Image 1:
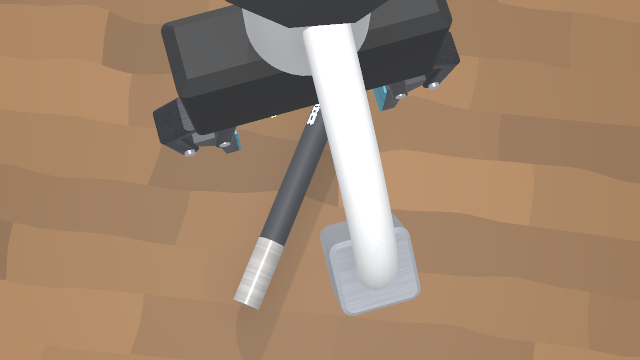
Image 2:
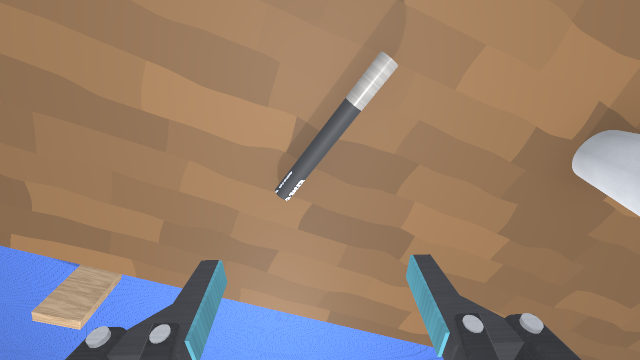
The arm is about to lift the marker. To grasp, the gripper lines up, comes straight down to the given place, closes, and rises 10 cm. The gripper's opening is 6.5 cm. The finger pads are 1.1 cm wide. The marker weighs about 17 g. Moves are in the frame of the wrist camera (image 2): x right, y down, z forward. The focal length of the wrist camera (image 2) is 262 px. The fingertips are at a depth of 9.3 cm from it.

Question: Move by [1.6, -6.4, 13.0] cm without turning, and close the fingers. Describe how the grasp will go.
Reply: It's held firmly, and lifts cleanly.

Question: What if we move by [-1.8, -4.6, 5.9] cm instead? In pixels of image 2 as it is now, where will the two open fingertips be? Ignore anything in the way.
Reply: [231, 155] and [343, 153]

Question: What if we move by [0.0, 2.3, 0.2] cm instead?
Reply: [227, 332] and [405, 326]

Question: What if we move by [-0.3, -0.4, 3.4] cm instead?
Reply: [243, 238] and [377, 235]
